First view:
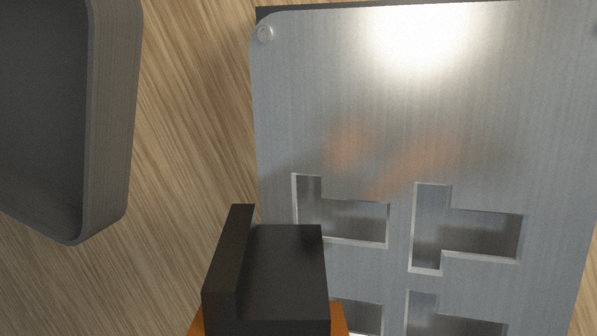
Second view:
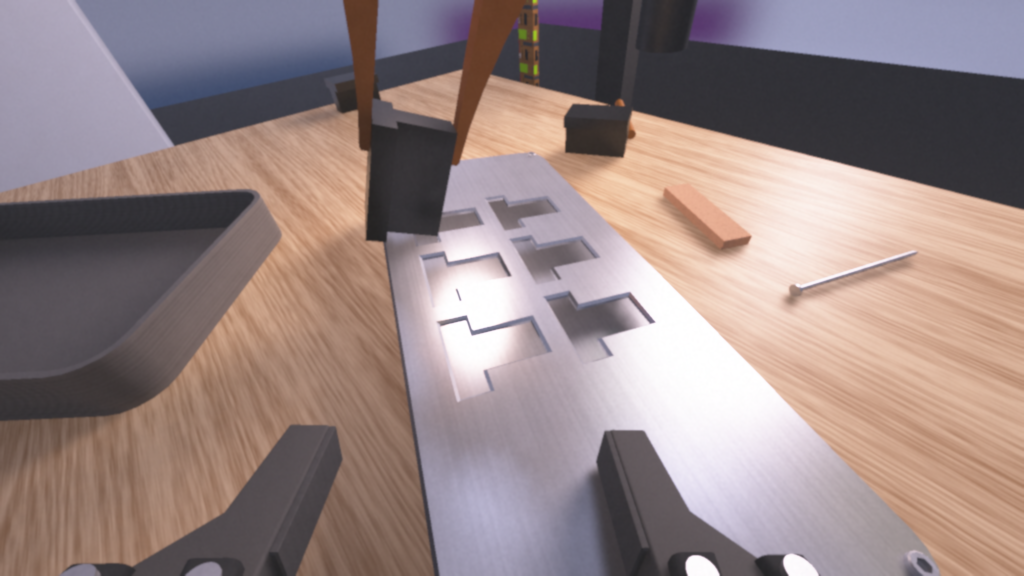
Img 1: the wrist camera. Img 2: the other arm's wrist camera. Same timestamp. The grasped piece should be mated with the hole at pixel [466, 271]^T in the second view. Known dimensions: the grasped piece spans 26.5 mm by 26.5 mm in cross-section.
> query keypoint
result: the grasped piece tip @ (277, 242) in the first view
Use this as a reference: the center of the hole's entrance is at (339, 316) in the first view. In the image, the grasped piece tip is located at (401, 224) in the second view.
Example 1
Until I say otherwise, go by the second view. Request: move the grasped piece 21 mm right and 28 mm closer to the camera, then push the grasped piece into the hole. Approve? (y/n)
No. Tilt the grasped piece's tail end 16° left, pivoting on its tip. Turn it 2° counterclockwise, as seen from its tail end. Then make that move, and push it straight in.
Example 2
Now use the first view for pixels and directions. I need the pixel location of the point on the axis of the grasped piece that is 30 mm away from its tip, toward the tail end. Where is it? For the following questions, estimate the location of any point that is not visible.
(271, 309)
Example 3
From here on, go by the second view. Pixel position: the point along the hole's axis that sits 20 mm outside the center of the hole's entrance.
(461, 223)
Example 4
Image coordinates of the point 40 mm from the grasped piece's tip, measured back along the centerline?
(414, 119)
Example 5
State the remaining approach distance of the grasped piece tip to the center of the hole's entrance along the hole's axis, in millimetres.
6 mm
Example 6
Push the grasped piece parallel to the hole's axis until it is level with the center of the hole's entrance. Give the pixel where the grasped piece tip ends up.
(404, 236)
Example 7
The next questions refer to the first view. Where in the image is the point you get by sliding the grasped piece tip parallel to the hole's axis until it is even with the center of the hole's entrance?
(283, 233)
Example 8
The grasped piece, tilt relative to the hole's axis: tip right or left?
Left
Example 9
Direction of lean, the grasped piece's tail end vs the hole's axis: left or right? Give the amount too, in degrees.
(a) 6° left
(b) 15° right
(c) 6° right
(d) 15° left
b
